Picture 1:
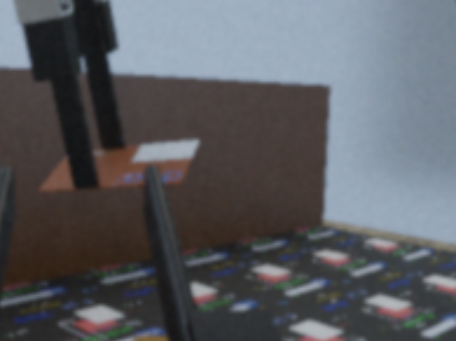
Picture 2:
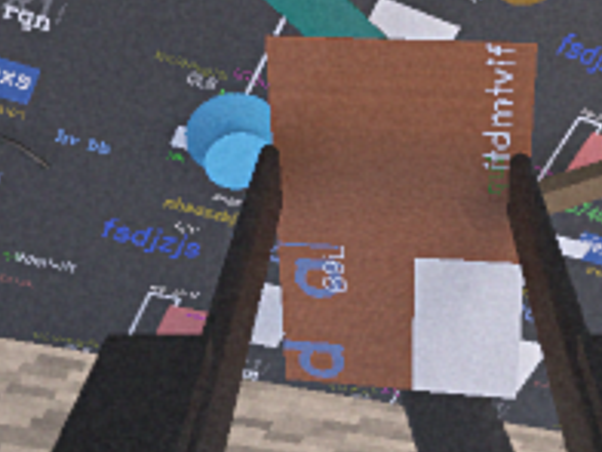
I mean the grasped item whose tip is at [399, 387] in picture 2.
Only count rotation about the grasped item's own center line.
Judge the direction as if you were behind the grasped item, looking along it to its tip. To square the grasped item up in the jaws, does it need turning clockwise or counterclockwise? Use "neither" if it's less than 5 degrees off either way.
counterclockwise
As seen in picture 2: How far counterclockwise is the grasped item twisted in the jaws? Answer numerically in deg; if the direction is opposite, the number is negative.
-6
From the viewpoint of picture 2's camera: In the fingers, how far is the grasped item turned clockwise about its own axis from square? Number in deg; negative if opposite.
+6
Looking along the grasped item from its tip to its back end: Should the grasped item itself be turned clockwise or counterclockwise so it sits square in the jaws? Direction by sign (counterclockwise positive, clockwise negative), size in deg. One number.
-6
